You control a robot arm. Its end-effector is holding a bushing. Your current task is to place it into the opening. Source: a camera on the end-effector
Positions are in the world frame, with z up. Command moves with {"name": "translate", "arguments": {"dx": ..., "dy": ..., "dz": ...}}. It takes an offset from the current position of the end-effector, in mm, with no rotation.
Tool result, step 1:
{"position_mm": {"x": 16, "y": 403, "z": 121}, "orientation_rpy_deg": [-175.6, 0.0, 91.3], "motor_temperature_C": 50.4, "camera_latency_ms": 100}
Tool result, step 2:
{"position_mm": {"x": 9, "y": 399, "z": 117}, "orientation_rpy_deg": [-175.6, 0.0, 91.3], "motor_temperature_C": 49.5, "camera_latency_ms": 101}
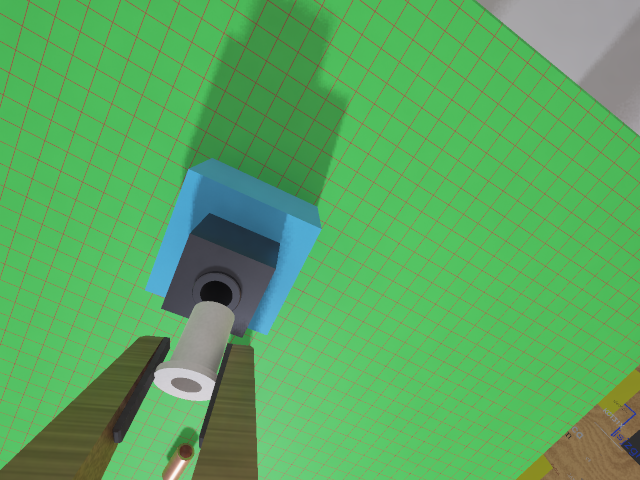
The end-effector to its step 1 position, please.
{"name": "translate", "arguments": {"dx": 7, "dy": 4, "dz": 4}}
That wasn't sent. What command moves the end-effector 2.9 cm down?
{"name": "translate", "arguments": {"dx": 0, "dy": 0, "dz": -29}}
